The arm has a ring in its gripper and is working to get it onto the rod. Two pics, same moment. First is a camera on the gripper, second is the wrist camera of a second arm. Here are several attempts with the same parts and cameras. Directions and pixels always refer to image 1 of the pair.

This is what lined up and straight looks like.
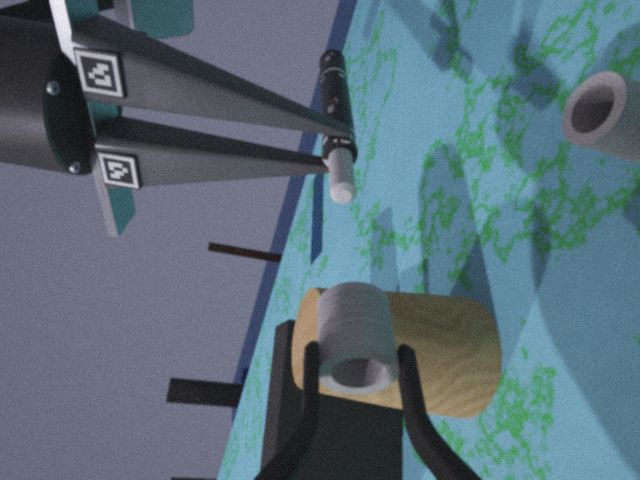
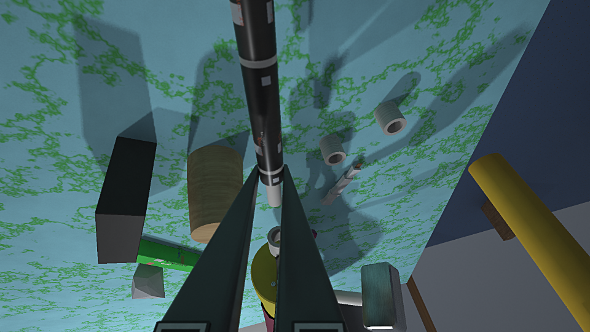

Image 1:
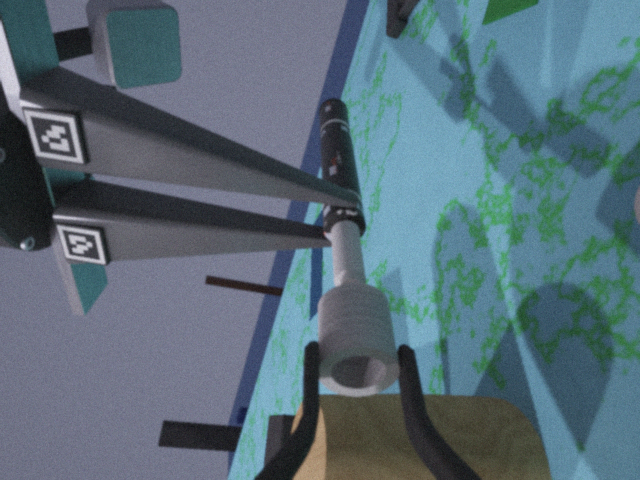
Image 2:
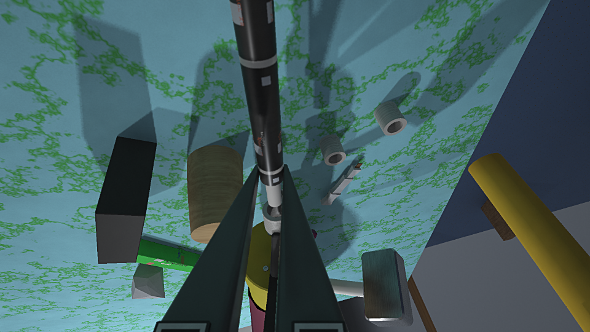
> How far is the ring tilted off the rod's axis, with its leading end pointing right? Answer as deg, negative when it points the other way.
1

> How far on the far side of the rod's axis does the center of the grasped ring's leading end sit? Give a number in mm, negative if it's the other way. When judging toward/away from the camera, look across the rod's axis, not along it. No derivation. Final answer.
0

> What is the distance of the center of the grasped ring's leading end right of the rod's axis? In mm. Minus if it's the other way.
0
